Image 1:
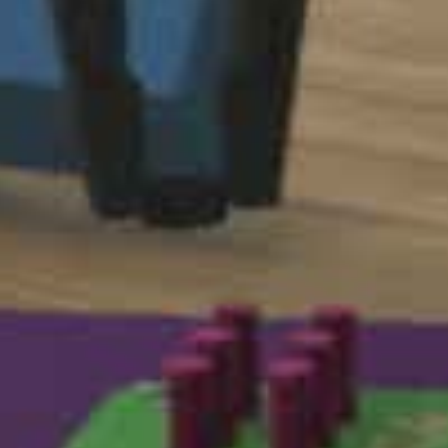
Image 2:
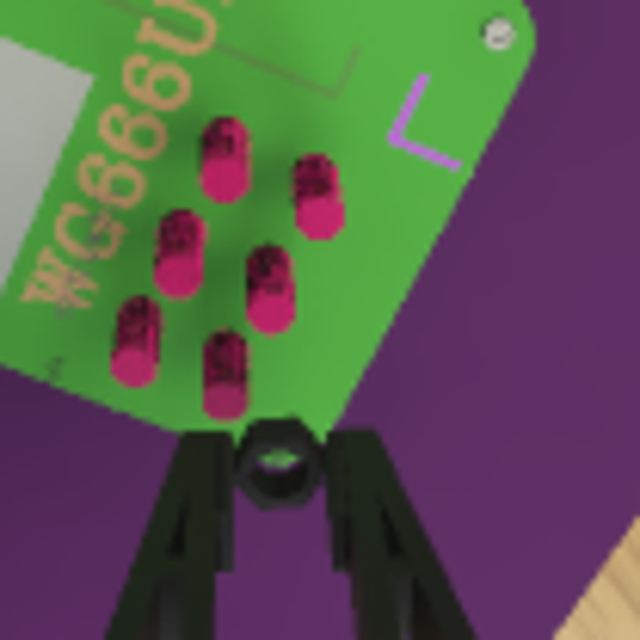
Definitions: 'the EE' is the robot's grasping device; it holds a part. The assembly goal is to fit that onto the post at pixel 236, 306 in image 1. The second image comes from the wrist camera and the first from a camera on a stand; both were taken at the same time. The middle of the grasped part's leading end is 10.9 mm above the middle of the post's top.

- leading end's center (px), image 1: (185, 223)
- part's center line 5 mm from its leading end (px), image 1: (182, 182)
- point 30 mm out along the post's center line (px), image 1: (229, 64)
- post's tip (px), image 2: (225, 403)
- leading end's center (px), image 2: (277, 449)
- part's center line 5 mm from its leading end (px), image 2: (279, 475)
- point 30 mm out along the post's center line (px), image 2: (223, 548)
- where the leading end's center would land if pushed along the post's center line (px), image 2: (275, 401)
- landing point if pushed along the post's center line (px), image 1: (187, 310)

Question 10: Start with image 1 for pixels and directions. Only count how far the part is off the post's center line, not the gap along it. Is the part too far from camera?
No

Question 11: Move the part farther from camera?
Yes

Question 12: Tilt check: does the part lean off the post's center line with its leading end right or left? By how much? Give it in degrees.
right, 2°
